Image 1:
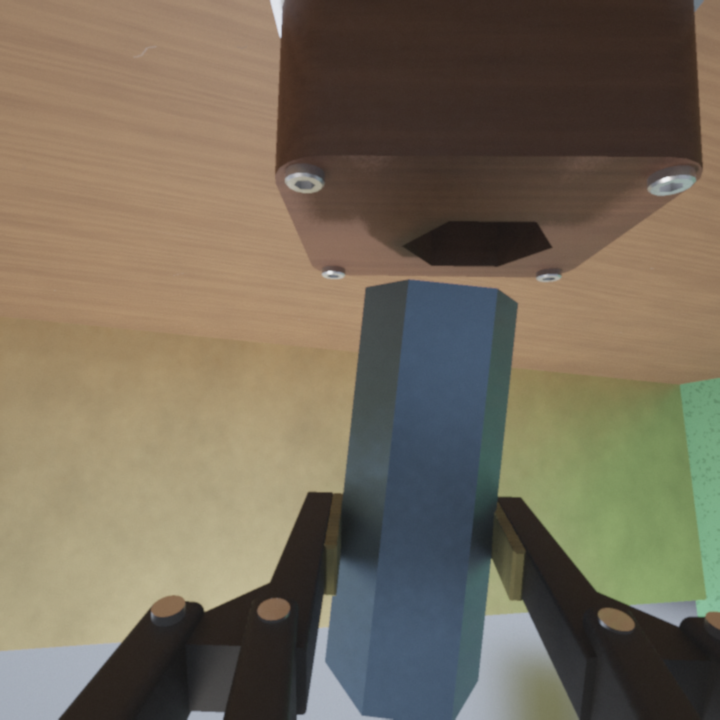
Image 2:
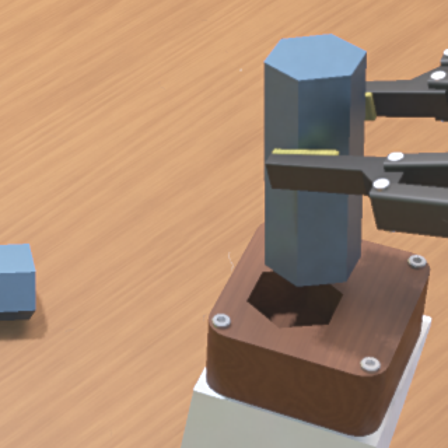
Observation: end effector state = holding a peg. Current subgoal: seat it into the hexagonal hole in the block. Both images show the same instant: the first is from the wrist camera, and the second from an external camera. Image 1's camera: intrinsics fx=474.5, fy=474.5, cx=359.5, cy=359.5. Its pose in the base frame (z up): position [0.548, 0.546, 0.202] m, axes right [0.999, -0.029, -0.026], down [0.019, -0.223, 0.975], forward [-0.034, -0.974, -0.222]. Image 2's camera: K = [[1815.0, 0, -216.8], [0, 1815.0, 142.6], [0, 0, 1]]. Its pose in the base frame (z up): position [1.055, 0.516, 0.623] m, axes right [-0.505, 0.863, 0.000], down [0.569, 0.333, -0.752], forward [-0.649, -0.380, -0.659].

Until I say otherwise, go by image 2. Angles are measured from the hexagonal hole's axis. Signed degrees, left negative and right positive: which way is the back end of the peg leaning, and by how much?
-4°
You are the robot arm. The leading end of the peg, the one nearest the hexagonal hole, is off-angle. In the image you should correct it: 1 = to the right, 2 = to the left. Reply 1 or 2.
2
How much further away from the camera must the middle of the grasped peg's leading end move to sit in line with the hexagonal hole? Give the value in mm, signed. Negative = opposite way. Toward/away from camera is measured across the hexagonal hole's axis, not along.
-7.4
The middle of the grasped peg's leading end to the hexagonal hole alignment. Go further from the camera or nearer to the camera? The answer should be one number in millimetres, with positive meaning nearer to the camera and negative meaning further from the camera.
7.4
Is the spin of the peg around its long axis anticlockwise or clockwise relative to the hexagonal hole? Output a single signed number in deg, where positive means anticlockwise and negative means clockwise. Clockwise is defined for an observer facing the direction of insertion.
-1
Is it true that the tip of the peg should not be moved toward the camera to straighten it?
Yes
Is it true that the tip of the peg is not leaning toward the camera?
No
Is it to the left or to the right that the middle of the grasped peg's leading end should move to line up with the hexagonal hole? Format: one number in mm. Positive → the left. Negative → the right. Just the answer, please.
5.0
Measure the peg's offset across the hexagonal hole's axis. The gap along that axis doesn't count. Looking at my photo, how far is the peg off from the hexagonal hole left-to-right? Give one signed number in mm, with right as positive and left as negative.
+5.0 mm
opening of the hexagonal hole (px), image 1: x=476, y=246
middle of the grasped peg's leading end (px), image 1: x=441, y=295
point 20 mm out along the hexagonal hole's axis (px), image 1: x=477, y=333
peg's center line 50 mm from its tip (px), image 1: x=417, y=520
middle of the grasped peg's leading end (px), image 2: x=312, y=260
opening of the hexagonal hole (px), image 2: x=294, y=297
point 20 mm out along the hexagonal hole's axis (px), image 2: x=298, y=256
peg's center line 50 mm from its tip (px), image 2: x=314, y=141
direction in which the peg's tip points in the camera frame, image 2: [0.14, 0.85, 0.50]
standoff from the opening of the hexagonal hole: 12.1 mm
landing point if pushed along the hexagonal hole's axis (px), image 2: x=310, y=285
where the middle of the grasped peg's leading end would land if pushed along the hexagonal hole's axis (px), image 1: x=441, y=242
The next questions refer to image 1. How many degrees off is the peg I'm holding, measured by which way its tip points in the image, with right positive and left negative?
6°
